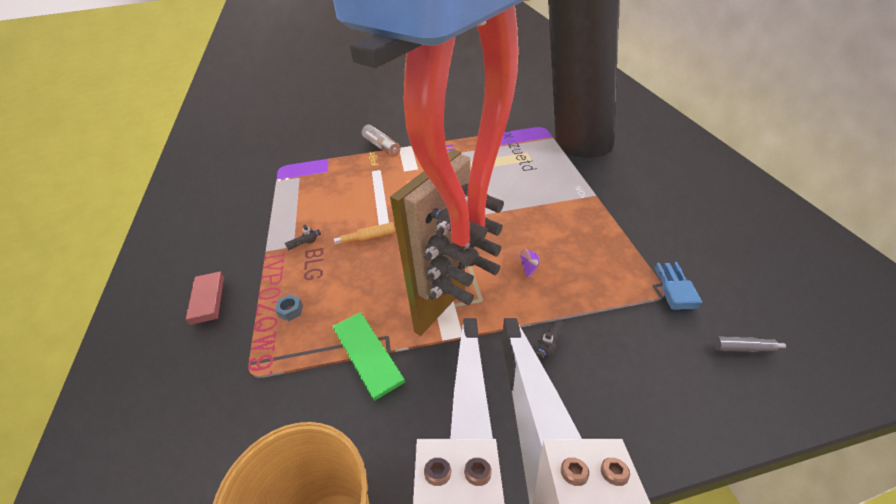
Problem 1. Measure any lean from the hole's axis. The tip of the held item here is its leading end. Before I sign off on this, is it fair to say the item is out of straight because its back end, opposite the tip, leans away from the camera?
Yes
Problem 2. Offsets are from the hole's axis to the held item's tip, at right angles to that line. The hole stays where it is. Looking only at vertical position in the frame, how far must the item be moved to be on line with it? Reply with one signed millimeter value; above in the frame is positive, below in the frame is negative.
-4.3 mm
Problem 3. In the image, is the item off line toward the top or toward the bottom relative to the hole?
Toward the top
